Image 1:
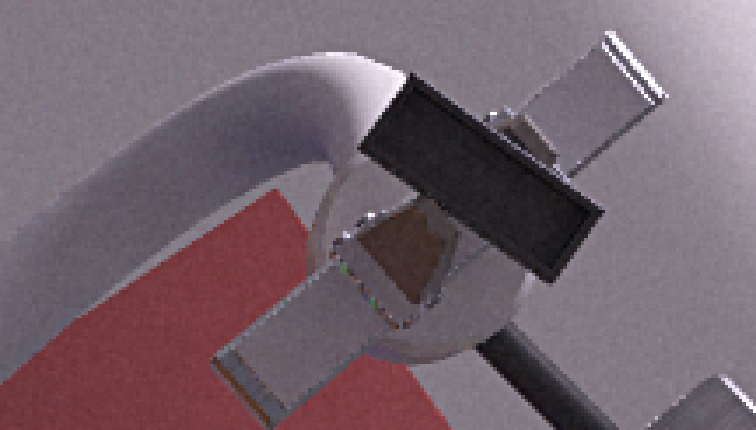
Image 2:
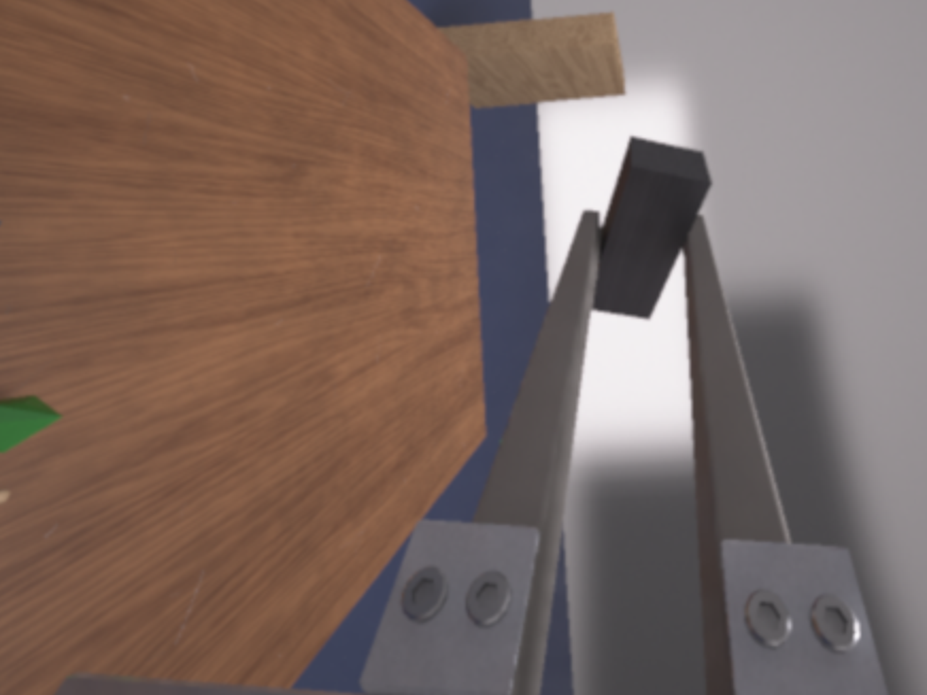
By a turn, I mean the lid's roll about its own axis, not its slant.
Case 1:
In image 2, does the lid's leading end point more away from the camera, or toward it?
away
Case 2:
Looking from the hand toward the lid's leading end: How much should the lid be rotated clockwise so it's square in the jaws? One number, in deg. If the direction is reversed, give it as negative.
-14
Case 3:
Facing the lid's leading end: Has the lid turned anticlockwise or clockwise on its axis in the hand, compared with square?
anticlockwise
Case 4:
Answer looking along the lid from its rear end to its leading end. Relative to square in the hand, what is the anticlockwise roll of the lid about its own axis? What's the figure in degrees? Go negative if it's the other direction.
-14
